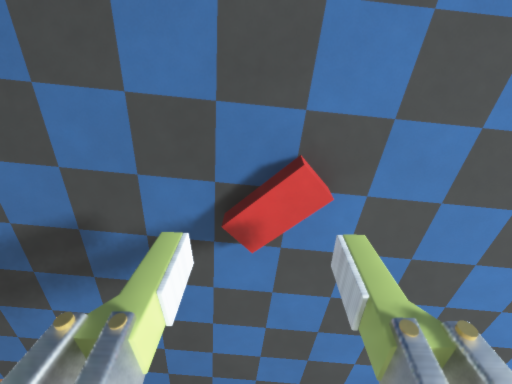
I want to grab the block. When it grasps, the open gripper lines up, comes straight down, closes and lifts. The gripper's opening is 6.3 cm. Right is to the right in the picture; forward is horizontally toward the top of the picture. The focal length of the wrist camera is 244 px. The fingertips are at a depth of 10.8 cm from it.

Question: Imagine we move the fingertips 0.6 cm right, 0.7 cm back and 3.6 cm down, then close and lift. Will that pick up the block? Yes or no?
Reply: Yes

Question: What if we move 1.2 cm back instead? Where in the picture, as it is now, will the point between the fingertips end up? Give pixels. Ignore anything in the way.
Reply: [261, 268]
